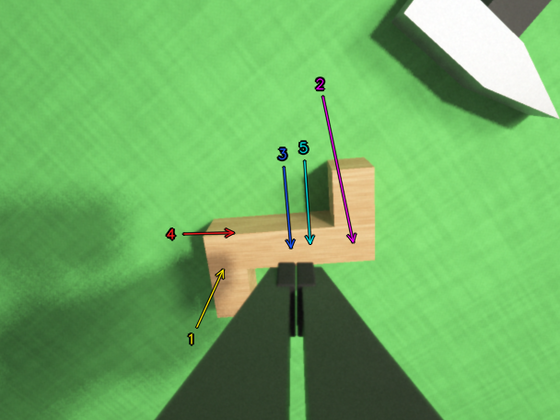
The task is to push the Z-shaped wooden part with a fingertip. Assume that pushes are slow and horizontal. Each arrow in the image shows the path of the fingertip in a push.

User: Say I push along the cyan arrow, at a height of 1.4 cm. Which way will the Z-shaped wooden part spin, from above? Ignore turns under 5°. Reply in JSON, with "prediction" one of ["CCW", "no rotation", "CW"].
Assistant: {"prediction": "CW"}
